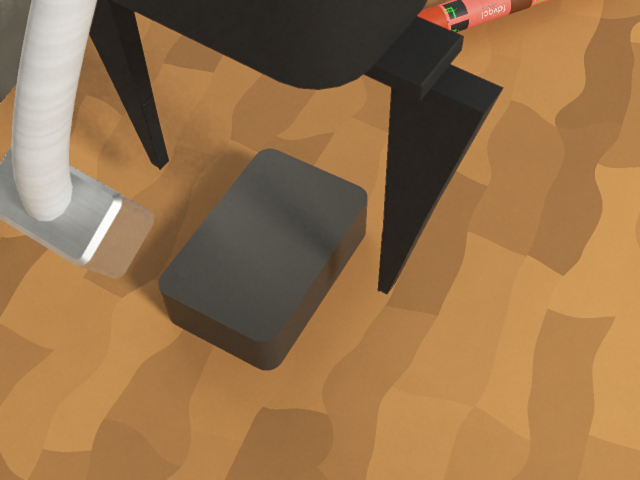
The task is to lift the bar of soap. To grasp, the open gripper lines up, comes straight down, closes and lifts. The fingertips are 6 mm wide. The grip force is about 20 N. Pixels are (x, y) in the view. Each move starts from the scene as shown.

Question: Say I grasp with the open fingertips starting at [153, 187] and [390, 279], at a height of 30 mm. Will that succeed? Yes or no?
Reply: No

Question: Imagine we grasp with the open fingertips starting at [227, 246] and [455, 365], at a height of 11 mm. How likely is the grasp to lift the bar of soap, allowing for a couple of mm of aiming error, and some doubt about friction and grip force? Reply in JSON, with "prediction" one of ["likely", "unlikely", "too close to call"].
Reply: {"prediction": "unlikely"}

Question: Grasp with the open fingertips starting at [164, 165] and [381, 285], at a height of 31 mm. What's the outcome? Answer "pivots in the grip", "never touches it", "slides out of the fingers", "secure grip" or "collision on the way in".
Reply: never touches it
